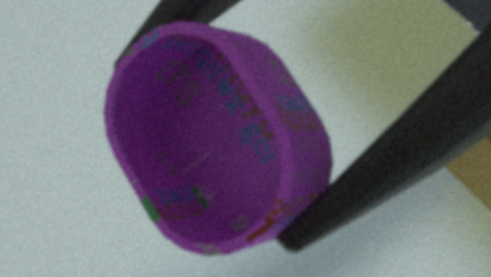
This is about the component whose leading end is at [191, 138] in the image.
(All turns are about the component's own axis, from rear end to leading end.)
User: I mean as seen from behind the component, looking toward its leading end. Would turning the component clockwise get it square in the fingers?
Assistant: Yes

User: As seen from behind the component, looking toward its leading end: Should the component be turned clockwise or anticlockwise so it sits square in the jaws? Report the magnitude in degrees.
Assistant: 13° clockwise

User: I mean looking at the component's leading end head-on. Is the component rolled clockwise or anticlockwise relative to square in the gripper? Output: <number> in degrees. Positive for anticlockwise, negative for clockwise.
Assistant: -13
